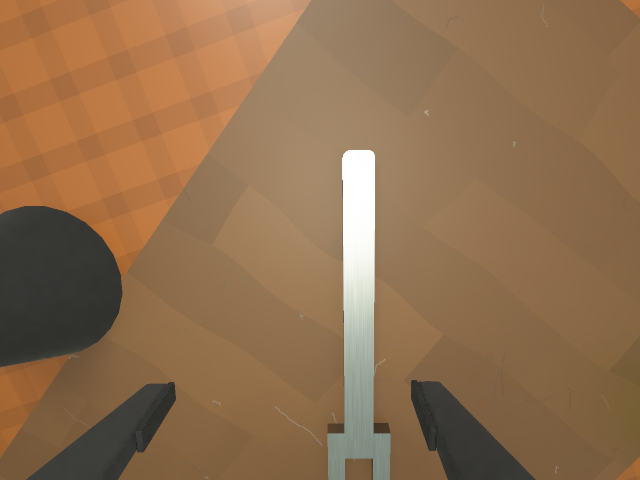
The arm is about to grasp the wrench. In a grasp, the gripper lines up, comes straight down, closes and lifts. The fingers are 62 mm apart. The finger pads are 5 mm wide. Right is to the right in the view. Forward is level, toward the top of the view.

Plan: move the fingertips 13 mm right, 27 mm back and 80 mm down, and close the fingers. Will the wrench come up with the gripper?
Yes.
